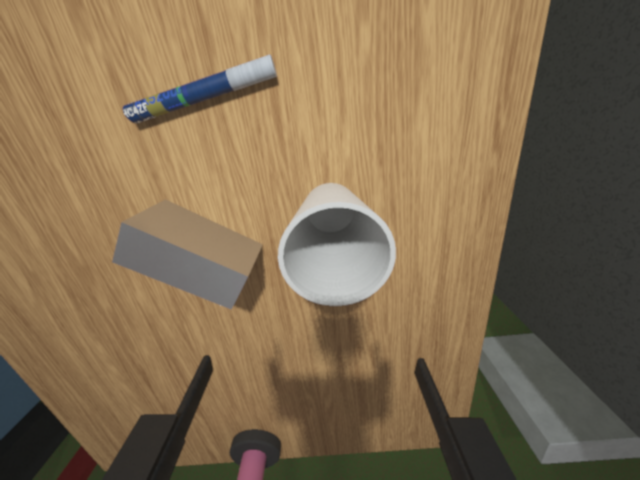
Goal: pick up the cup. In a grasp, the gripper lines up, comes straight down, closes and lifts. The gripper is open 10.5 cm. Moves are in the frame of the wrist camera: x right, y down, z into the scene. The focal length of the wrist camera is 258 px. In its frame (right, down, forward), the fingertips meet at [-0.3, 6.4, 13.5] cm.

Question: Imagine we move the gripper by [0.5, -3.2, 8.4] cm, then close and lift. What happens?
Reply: A finger catches its edge, and pushes it aside.

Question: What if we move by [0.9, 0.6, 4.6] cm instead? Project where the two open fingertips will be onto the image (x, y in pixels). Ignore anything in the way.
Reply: [253, 339] and [402, 341]

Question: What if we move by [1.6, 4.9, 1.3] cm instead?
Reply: [250, 438] and [433, 439]

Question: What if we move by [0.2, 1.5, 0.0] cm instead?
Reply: [217, 391] and [418, 393]

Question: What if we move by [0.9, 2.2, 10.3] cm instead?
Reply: [269, 332] and [383, 334]
